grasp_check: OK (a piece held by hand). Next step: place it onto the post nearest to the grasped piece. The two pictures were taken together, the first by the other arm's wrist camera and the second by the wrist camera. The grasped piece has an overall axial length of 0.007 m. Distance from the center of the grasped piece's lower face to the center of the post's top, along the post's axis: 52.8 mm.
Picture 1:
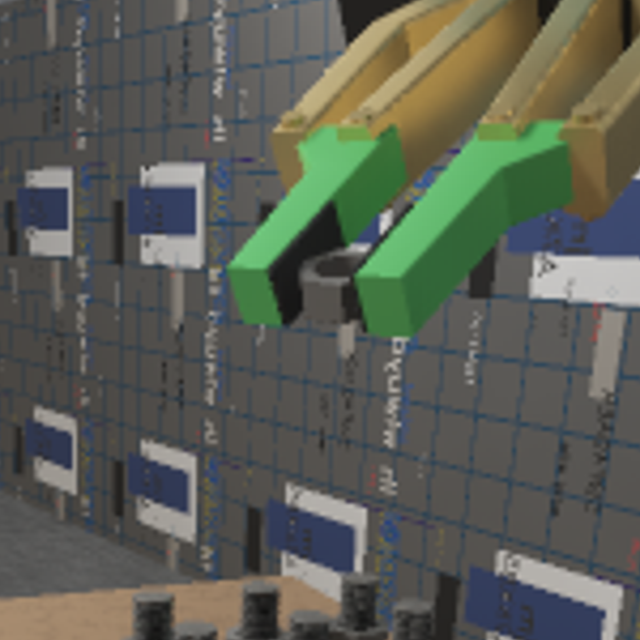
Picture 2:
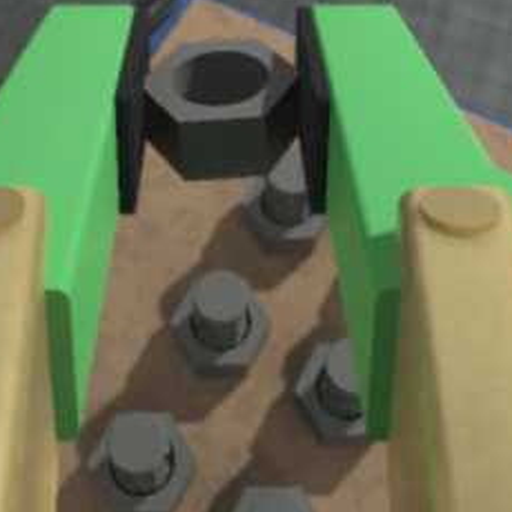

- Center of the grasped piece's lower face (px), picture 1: (343, 306)
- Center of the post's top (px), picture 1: (309, 615)
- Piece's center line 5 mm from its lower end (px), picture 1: (341, 277)
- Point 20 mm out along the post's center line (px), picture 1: (316, 505)
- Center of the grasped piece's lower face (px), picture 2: (224, 137)
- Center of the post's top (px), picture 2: (220, 295)
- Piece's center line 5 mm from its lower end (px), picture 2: (221, 93)
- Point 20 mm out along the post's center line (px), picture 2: (220, 234)
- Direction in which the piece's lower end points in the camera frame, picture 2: [0.07, 0.85, 0.53]
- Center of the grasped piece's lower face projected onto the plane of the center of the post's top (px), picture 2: (224, 333)
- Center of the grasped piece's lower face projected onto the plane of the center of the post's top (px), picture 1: (323, 609)

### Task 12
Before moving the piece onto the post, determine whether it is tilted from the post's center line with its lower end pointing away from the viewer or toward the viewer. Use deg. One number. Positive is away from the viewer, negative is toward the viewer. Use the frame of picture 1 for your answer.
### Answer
21.4

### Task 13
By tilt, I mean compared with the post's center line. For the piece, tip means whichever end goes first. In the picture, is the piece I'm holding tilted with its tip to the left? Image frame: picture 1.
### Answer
No

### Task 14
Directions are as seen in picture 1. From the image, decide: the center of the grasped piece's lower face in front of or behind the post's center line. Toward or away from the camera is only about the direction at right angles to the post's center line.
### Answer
Behind

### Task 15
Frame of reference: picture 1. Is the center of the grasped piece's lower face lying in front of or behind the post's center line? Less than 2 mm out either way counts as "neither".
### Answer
Behind
